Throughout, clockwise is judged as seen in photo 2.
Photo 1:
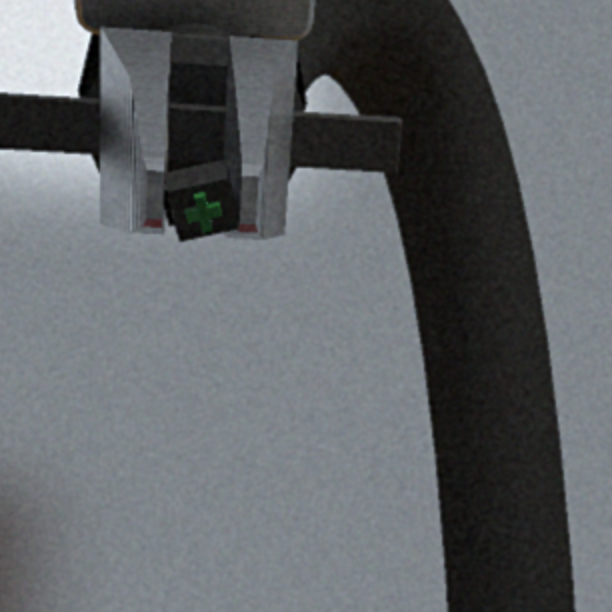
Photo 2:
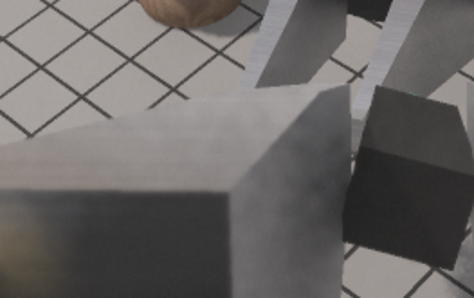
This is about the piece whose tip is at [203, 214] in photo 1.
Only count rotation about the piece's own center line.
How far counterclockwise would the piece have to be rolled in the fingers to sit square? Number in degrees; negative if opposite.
15.3
